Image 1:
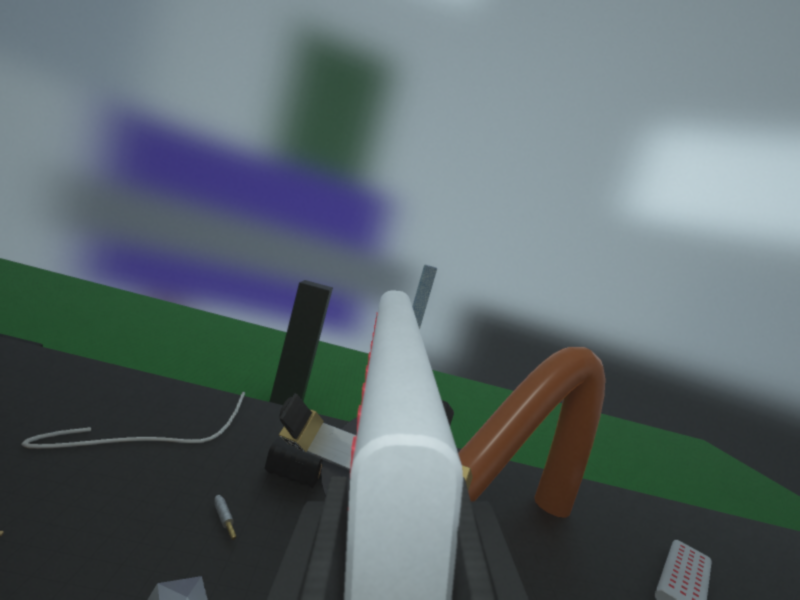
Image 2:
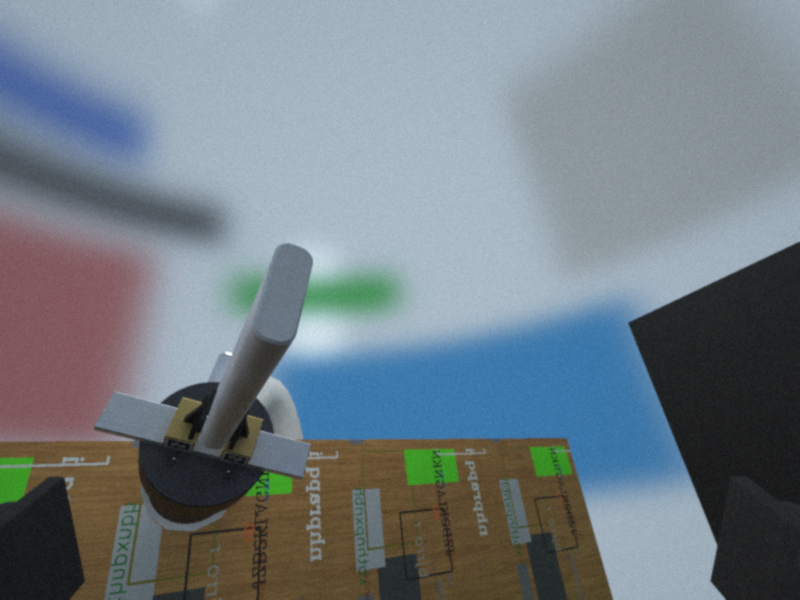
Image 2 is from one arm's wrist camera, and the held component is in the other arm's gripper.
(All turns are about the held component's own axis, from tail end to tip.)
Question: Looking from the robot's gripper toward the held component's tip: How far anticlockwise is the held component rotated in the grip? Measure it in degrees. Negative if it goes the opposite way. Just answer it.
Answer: -4
